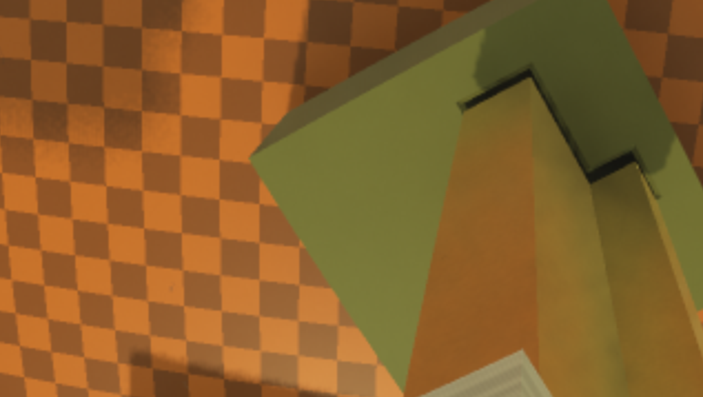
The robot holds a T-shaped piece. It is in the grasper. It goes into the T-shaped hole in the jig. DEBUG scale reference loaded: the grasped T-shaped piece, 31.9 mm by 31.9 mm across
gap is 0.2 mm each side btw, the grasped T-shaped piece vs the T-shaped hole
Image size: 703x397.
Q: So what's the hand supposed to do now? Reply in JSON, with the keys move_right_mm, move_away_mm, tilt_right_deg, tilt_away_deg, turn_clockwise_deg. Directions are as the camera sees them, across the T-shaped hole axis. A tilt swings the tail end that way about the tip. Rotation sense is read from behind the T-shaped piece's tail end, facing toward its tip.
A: {"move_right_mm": -0.1, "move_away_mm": 0.0, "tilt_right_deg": 0, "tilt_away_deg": 0, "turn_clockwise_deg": 0}
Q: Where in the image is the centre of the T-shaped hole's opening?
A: (538, 162)
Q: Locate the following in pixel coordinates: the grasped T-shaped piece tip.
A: (539, 168)
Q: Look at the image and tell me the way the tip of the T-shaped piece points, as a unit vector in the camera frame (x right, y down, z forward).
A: [-0.03, -0.29, 0.96]
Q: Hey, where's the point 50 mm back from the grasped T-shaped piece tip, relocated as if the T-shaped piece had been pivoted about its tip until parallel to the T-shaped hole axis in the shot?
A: (545, 288)
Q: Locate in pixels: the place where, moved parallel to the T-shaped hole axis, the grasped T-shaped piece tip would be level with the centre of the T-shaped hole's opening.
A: (539, 161)
